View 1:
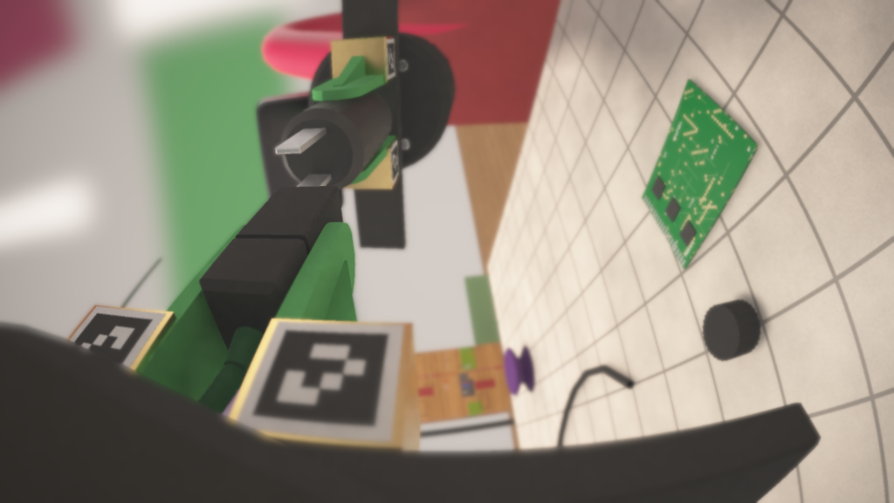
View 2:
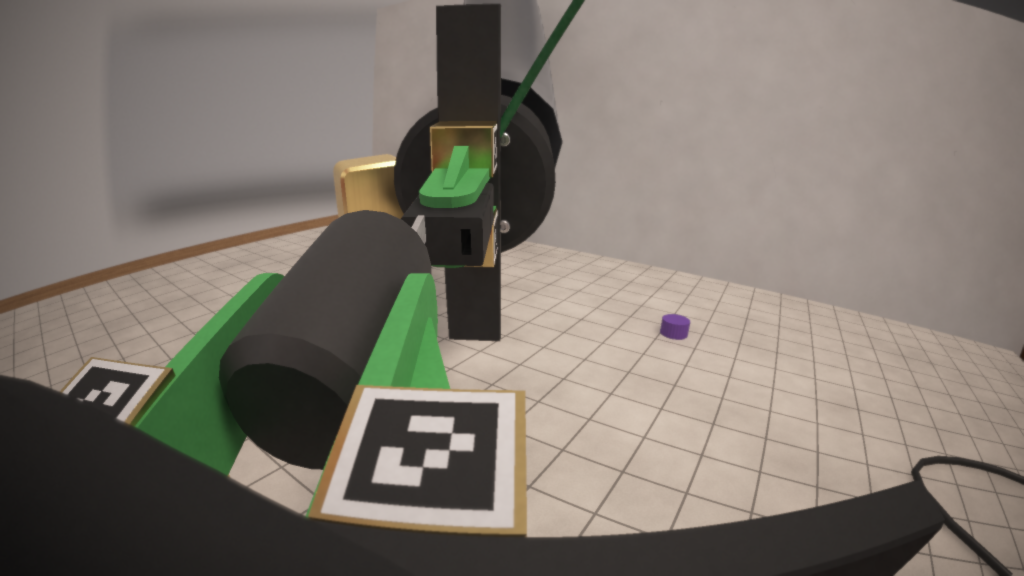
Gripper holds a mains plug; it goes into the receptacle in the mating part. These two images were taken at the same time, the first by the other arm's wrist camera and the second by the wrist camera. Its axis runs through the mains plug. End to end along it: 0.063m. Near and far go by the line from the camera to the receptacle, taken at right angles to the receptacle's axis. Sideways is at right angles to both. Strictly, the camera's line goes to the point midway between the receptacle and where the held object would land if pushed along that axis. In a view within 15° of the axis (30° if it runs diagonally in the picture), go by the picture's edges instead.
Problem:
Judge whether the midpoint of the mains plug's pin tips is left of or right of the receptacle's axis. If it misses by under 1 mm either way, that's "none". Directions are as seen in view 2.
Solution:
left

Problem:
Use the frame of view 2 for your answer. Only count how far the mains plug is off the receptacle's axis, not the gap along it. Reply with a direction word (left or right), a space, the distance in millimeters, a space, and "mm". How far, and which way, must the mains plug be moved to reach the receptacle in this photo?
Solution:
right 11.6 mm

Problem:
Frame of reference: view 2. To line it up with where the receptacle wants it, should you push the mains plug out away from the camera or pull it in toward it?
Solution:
Push out

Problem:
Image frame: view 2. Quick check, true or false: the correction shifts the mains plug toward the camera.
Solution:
False

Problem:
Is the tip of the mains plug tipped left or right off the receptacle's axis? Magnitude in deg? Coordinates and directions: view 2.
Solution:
3° left

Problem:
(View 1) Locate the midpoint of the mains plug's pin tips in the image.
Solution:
(291, 177)

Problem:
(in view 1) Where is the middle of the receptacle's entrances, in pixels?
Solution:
(314, 233)

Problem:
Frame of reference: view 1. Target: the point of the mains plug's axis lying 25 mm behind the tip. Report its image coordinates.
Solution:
(326, 146)

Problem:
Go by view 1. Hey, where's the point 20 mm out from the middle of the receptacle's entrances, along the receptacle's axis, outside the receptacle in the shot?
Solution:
(339, 193)

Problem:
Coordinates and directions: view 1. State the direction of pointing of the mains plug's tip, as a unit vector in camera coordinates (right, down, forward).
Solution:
[-0.06, 0.50, -0.86]

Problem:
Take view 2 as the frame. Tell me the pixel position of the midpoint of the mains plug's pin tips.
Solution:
(396, 227)

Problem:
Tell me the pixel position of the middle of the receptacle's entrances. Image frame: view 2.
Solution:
(441, 241)

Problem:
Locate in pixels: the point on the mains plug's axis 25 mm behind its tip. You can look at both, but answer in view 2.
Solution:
(366, 278)

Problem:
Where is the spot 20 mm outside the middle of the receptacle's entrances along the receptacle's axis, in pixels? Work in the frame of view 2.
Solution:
(425, 277)

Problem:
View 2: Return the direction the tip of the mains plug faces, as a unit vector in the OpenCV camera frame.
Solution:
[0.01, -0.50, 0.87]

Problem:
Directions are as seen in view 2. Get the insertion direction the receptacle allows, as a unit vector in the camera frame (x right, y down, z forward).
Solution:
[0.05, -0.48, 0.88]

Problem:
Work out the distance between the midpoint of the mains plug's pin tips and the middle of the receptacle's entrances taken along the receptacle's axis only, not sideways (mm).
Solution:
9.9

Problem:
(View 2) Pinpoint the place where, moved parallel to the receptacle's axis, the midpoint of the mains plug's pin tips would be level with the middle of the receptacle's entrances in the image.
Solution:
(406, 213)

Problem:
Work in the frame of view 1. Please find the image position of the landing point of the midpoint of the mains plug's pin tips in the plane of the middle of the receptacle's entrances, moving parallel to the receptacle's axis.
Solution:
(274, 196)
